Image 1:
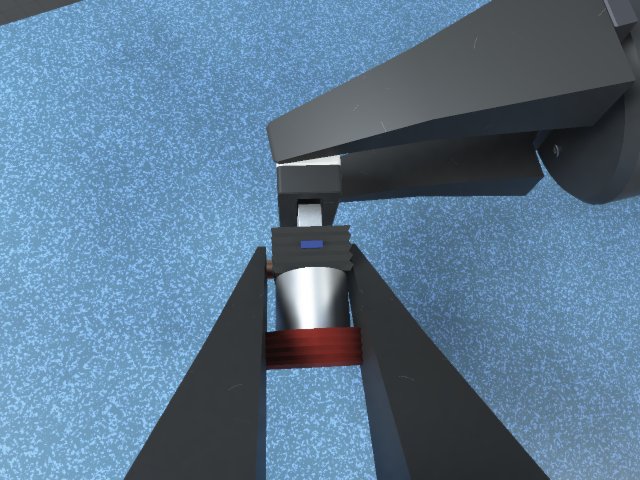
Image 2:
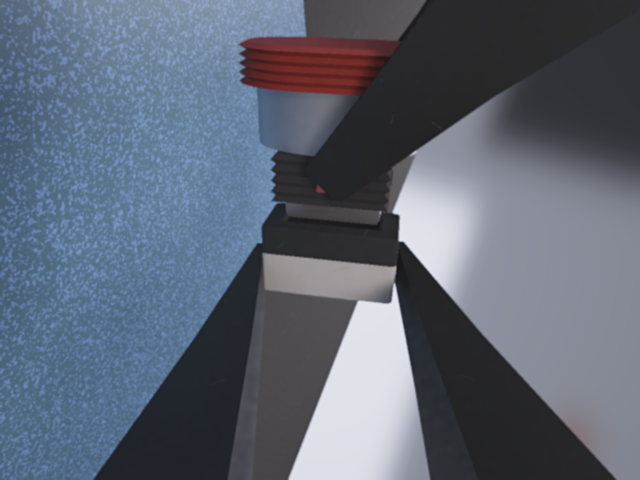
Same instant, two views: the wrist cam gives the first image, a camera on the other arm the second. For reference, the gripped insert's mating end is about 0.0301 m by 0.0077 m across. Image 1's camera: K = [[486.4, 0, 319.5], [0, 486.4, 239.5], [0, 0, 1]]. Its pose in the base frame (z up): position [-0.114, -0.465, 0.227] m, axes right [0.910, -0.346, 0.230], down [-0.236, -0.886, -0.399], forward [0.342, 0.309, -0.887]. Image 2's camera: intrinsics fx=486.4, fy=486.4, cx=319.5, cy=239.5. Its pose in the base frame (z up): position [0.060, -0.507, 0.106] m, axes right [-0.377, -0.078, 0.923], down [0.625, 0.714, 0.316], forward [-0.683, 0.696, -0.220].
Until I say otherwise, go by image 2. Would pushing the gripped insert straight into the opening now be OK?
Yes. It's lined up and straight, so push it straight in.

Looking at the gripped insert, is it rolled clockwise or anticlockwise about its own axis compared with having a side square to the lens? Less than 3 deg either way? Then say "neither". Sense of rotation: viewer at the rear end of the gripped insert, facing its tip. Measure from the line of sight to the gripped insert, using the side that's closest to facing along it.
clockwise
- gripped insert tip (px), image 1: [307, 216]
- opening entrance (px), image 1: [307, 213]
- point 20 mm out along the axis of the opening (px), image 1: [310, 267]
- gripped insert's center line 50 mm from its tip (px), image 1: [314, 358]
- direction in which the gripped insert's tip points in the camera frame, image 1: [-0.05, -0.97, 0.25]
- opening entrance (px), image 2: [333, 219]
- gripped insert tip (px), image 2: [333, 216]
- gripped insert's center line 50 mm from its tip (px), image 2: [340, 53]
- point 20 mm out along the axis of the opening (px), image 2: [335, 160]
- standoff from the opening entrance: 1 mm
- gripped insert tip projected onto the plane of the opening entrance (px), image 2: [333, 219]
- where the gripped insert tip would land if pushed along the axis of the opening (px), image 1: [307, 213]
